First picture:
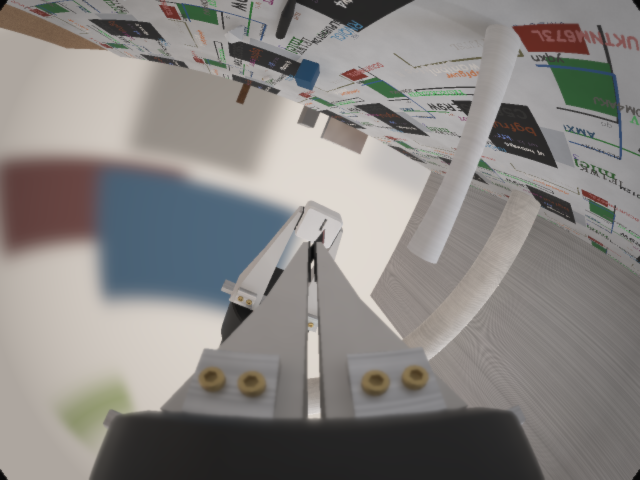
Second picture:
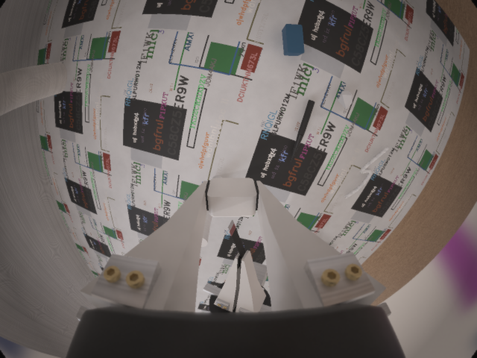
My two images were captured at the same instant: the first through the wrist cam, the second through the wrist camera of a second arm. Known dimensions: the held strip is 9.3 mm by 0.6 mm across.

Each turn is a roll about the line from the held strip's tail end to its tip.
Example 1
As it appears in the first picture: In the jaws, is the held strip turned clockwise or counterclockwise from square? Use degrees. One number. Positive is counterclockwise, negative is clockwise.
-3
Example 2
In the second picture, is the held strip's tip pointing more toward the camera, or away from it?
toward
